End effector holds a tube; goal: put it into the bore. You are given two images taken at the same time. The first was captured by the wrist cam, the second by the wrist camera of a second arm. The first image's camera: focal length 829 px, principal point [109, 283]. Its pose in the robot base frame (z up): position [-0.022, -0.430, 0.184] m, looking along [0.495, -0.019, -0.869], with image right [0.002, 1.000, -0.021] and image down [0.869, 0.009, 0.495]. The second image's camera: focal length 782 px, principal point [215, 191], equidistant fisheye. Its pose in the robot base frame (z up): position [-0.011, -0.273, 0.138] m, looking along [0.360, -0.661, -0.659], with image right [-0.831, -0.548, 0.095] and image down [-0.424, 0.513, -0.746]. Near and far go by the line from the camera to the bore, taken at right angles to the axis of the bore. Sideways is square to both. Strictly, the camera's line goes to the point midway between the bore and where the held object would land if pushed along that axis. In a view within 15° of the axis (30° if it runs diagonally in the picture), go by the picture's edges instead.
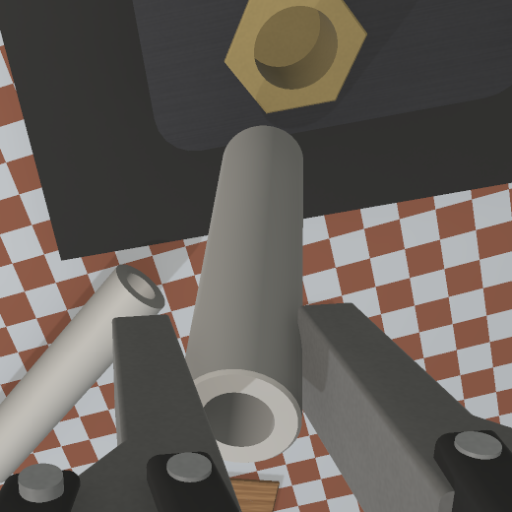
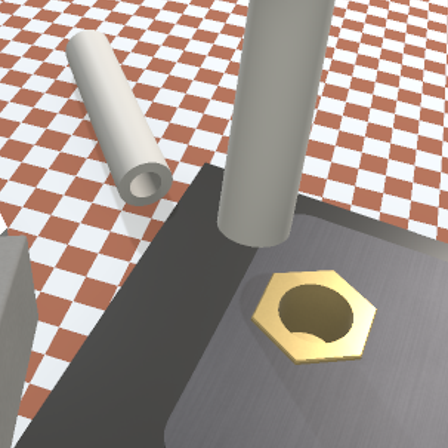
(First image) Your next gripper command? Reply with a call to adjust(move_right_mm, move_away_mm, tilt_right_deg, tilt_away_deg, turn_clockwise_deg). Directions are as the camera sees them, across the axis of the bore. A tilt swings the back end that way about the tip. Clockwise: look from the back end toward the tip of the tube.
adjust(17.5, -16.5, 11, 1, 0)

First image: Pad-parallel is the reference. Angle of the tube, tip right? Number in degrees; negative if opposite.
16.3
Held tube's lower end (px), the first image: [262, 162]
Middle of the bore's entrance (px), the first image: [295, 48]
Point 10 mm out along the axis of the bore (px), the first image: [303, 60]
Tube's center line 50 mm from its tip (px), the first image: [250, 286]
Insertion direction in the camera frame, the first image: [0.02, -0.49, 0.87]
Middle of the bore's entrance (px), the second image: [316, 312]
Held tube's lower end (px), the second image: [253, 226]
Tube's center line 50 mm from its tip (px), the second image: [287, 30]
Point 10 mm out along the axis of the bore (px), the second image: [324, 284]
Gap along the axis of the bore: 10 mm
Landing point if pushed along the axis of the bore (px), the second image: [248, 253]
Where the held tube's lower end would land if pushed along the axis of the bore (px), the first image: [256, 147]
